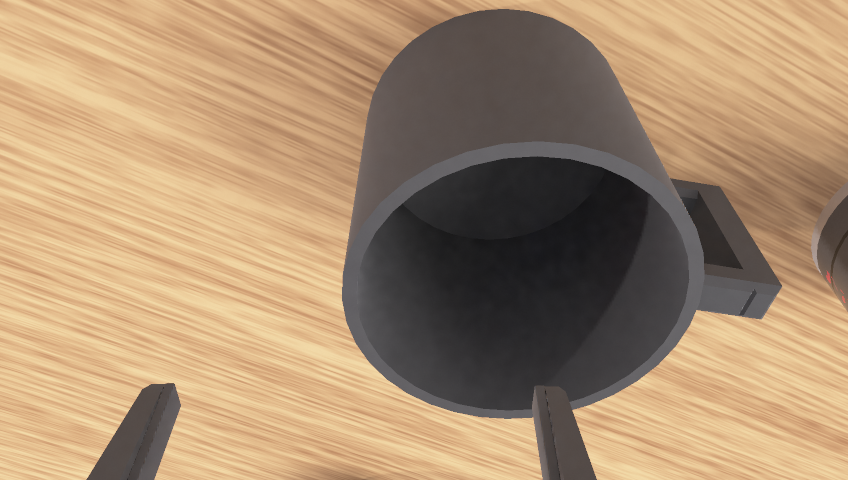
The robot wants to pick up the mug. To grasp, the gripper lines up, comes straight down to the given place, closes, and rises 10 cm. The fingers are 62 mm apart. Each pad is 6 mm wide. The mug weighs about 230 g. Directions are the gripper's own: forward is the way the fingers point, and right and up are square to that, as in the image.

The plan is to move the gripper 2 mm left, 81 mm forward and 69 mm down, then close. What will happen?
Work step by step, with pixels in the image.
Open fingertips: (285, 347) and (476, 348)
Their height above the table: 48 mm
Way in: clear.
Between the pads: nothing. They close 6 mm to the side of it.
Answer: The fingers miss it, and close on air.

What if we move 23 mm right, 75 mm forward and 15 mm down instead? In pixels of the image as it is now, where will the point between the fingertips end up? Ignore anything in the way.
(465, 221)

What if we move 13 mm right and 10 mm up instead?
(430, 354)

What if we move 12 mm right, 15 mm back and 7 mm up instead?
(425, 436)

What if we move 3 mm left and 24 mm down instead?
(348, 479)

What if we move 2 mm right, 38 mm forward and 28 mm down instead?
(383, 355)

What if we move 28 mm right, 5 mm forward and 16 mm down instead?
(507, 433)
